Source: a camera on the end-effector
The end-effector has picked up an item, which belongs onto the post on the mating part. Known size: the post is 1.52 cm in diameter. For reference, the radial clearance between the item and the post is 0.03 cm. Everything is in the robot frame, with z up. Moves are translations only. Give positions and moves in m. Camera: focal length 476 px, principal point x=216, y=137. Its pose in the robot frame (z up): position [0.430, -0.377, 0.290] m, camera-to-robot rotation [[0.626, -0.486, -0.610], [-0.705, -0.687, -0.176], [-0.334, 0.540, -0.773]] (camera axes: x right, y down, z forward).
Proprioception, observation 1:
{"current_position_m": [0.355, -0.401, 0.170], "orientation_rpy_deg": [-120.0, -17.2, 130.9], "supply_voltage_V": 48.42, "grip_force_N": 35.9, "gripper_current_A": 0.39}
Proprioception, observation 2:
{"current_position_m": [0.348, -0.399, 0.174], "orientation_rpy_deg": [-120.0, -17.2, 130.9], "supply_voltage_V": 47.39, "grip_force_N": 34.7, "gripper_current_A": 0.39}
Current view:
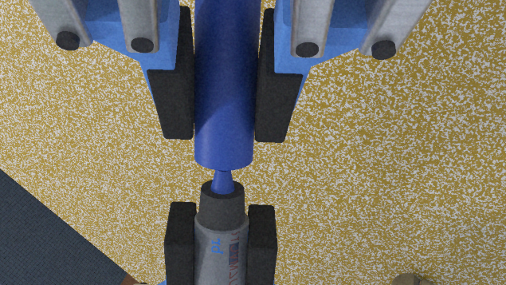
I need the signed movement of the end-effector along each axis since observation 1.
[-0.007, 0.002, 0.004]
